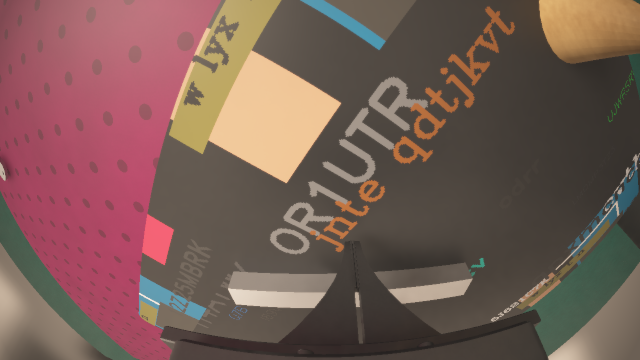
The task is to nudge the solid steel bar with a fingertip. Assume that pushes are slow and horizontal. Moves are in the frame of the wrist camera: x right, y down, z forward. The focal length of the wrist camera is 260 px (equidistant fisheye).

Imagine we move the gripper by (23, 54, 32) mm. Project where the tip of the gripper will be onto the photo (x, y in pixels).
(380, 311)

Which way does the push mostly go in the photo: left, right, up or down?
down

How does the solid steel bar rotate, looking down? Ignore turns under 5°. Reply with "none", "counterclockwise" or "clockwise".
clockwise
